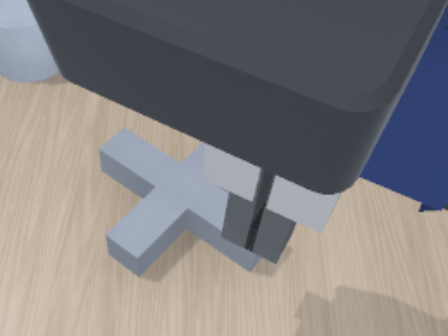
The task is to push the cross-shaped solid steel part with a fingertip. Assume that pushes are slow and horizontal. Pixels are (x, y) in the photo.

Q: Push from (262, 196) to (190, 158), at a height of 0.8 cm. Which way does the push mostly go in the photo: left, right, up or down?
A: left

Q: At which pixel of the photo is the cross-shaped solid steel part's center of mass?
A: (183, 195)

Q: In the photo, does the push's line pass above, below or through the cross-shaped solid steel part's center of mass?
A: Above it

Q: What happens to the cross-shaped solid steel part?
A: It slides, and turns counterclockwise by about 35° (seen from above).
